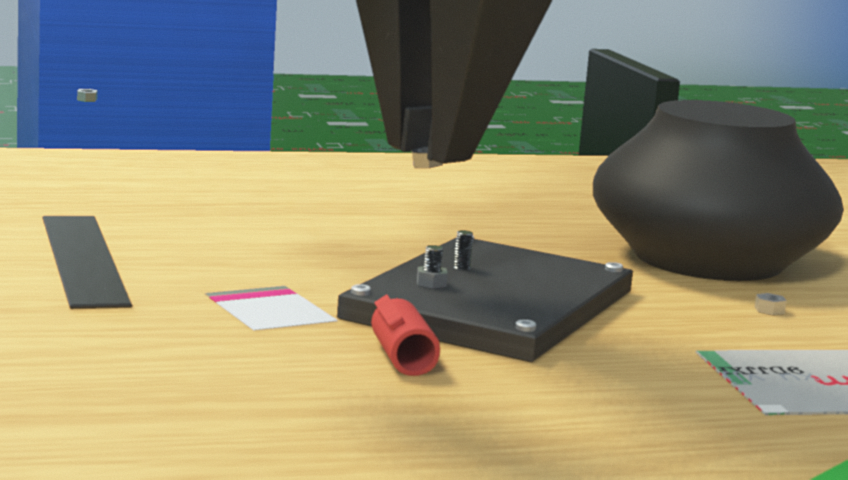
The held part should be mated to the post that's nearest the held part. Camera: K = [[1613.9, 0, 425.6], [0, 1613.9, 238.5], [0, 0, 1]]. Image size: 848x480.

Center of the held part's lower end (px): [427, 165]
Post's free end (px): [434, 247]
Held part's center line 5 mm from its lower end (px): [426, 150]
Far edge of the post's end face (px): [434, 244]
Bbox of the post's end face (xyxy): [425, 244, 443, 249]
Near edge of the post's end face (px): [434, 249]
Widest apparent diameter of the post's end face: 17 px
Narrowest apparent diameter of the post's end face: 5 px
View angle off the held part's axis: 78 deg
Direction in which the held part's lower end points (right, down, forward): [0.08, 0.96, 0.25]
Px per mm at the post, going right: 3.0
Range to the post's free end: 53.8 cm
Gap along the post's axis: 28.5 mm
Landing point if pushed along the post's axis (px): [421, 249]
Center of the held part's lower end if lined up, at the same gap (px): [440, 163]
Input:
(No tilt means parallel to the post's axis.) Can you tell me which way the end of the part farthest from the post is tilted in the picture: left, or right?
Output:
Left
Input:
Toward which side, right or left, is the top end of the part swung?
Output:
left
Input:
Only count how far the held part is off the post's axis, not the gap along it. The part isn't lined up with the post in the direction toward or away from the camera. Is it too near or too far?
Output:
Too near
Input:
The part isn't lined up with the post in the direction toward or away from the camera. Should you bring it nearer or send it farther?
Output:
Farther
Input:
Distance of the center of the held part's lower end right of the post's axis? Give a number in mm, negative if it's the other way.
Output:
-4.2
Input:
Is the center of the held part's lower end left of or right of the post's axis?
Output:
Left
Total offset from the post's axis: 6.0 mm
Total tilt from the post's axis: 9 deg
